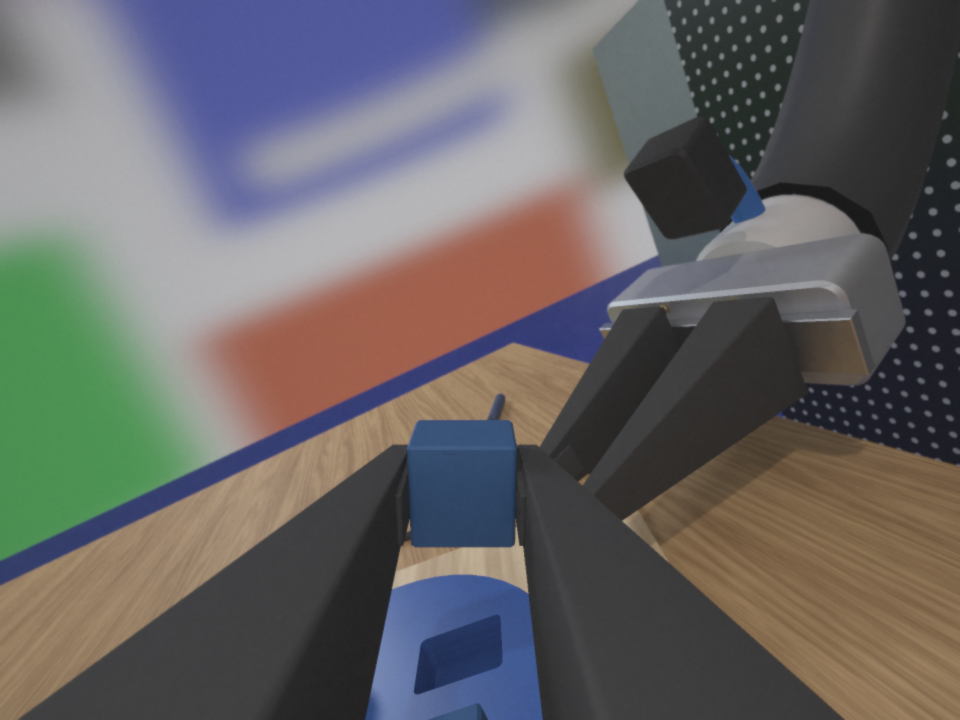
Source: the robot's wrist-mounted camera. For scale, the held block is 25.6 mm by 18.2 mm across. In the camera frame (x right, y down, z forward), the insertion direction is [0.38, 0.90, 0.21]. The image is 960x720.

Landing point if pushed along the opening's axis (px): (518, 642)
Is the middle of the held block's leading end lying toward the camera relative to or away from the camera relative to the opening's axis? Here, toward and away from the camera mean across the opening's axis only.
Toward
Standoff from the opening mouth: 38.6 mm
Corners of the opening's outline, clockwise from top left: (421, 640), (500, 613), (503, 665), (412, 696)
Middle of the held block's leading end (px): (464, 527)
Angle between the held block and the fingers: 90°
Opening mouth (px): (459, 652)
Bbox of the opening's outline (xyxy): [412, 613, 503, 696]
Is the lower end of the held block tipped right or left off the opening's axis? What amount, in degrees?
Left, 21°
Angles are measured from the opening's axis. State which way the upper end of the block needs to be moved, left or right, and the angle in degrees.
Left, 21 degrees
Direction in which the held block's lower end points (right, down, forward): [0.00, 0.97, 0.24]
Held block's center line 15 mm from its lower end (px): (463, 475)
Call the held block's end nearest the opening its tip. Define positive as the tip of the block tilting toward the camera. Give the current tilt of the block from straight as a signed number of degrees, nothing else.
-8
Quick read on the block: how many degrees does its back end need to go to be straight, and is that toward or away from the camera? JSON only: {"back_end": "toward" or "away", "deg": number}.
{"back_end": "away", "deg": 8}
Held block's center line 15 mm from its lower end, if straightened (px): (441, 479)
